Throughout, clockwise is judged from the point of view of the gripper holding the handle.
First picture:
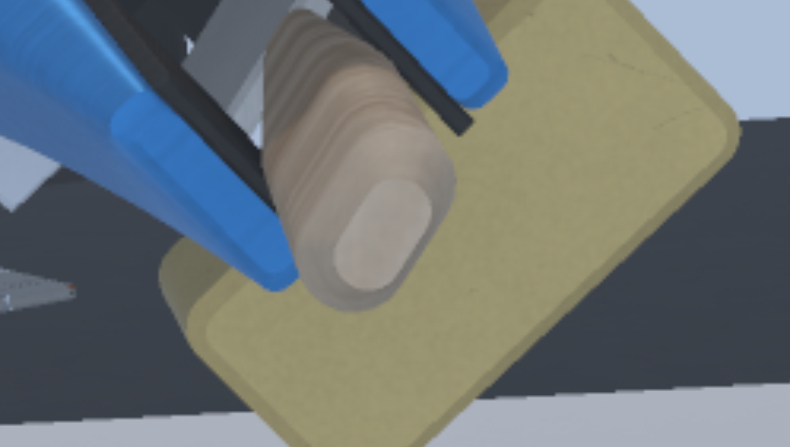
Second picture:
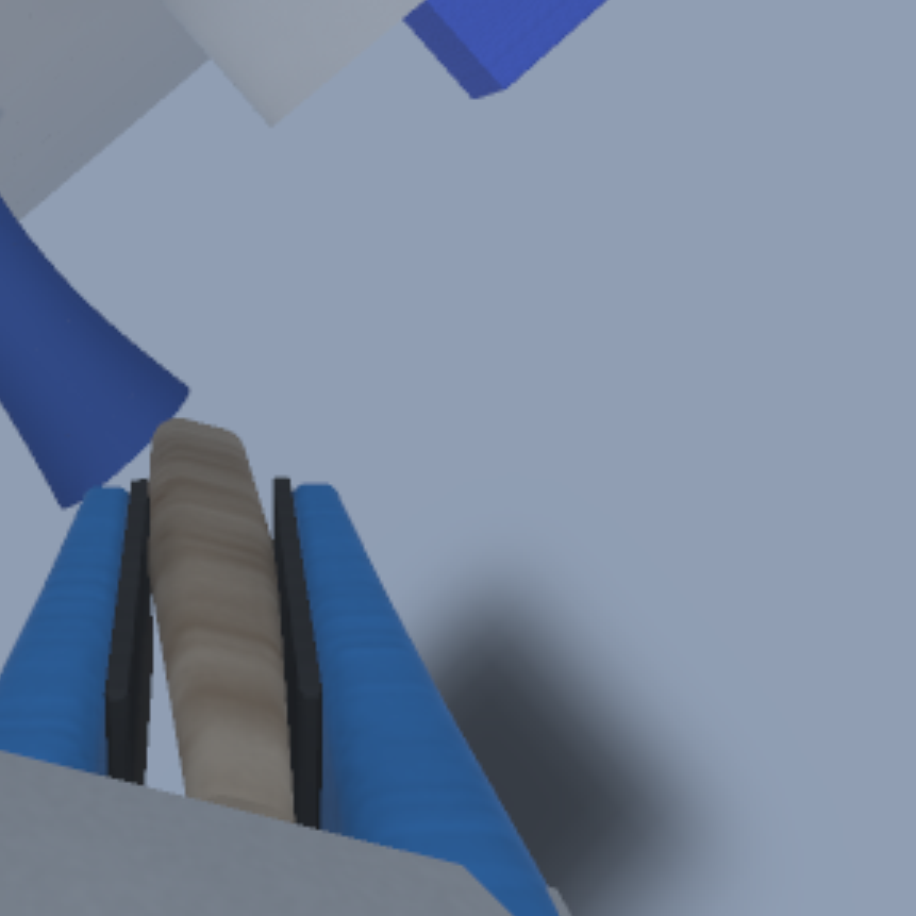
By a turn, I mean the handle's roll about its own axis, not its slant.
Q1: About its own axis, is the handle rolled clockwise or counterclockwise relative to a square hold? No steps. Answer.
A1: Clockwise
